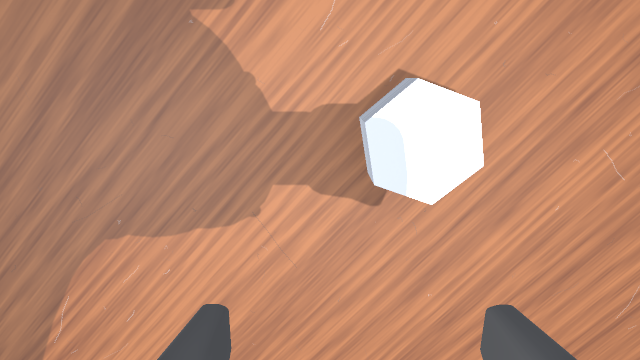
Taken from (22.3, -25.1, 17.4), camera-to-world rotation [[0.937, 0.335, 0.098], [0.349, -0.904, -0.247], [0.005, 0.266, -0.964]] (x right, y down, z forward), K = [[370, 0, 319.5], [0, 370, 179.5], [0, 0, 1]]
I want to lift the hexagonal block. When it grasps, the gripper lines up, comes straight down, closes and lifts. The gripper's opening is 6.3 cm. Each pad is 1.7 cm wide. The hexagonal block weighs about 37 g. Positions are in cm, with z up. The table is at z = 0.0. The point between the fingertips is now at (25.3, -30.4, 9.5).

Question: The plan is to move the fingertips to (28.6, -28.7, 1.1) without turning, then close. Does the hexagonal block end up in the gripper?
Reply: No.

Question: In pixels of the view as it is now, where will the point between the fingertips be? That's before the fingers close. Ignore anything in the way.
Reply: (416, 202)

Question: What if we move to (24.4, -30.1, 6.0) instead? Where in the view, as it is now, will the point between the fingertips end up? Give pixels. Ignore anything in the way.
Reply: (323, 246)

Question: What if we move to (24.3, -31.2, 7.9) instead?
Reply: (309, 308)

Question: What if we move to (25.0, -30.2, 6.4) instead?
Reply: (341, 258)

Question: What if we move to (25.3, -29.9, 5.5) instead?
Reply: (350, 243)

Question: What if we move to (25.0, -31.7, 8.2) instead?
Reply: (324, 331)

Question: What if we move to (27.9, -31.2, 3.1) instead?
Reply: (391, 264)

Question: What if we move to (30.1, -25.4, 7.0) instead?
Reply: (563, 183)
